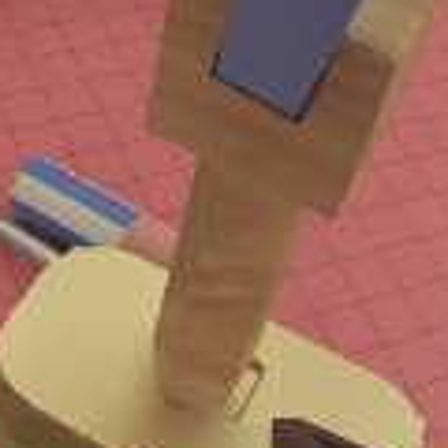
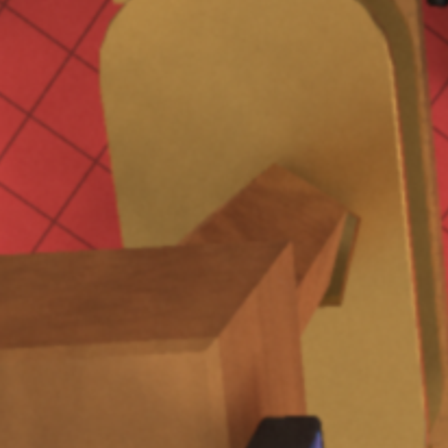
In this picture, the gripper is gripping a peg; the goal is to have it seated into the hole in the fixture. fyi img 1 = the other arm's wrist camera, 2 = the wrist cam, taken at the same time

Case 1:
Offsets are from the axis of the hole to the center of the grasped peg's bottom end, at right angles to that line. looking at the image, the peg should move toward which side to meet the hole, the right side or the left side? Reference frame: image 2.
the right side
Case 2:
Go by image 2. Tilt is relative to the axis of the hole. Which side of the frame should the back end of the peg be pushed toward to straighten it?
Left
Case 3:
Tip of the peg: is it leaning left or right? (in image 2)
Left.
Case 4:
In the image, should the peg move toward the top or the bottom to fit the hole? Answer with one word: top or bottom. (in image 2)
bottom
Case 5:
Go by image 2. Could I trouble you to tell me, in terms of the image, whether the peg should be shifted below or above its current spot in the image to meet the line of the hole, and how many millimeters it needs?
Below, 3.1 mm
